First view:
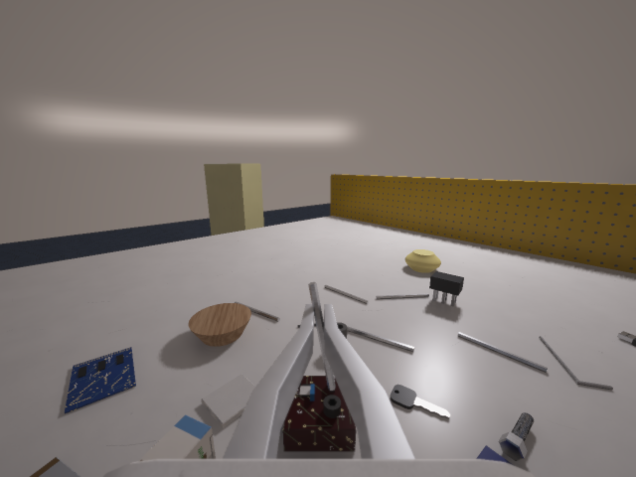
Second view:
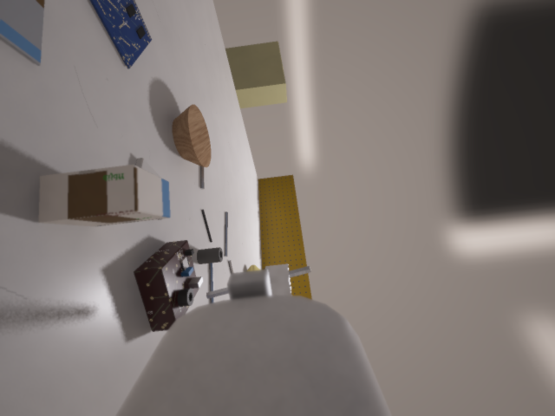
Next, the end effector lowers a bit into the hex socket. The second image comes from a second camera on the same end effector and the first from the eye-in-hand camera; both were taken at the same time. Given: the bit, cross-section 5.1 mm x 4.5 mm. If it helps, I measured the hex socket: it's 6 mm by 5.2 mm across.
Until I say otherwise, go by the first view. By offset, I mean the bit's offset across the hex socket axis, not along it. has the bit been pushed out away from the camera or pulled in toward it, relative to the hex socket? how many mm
pulled in toward the camera, 1.3 mm

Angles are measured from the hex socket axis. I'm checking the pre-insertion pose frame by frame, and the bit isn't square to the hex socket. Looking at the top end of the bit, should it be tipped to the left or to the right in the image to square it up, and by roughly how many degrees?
To the right, about 9°
